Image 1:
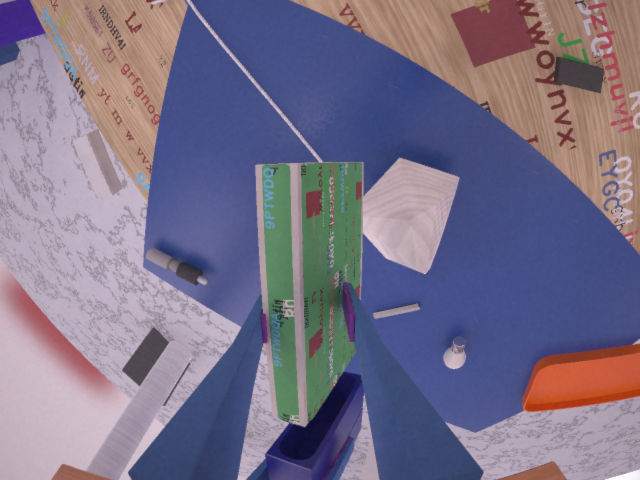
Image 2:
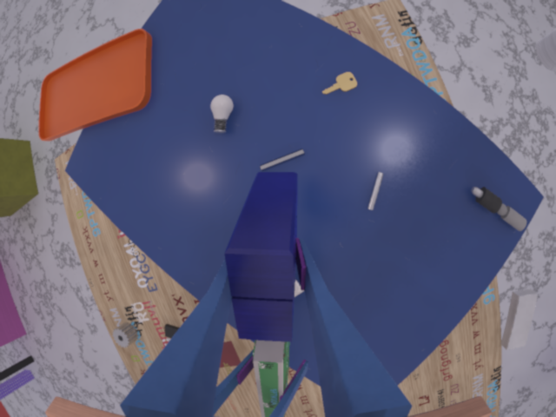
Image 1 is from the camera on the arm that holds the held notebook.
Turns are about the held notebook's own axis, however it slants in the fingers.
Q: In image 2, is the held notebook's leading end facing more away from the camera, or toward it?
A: Toward

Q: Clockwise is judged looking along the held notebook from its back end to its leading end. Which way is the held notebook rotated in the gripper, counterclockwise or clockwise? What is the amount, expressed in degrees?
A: Clockwise, 25°
